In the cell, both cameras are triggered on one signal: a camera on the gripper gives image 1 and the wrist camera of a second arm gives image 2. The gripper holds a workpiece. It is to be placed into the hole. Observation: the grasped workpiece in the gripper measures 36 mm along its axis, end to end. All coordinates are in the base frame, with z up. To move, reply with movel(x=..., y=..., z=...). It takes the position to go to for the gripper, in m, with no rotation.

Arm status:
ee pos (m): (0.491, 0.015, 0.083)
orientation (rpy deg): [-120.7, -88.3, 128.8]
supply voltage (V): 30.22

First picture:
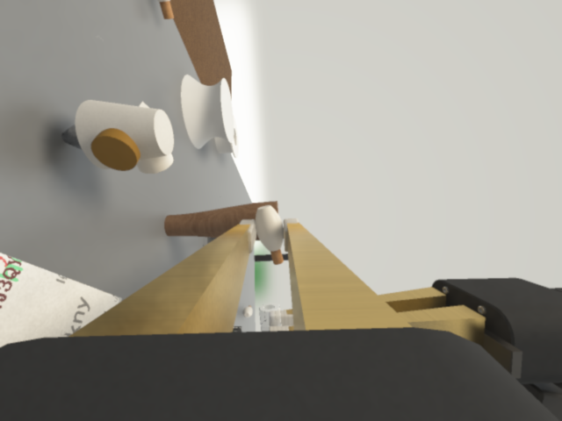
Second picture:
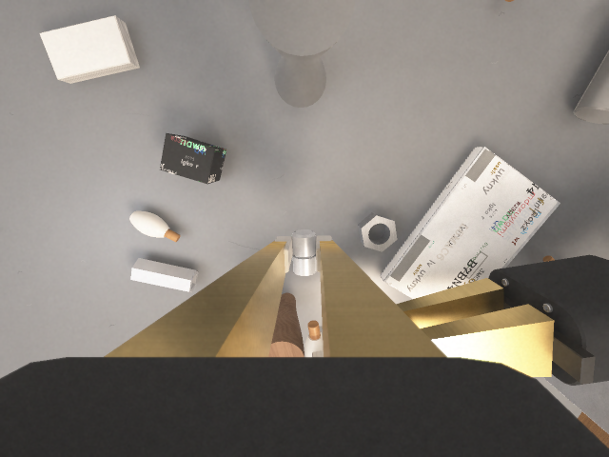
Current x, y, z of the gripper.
(0.491, 0.015, 0.083)
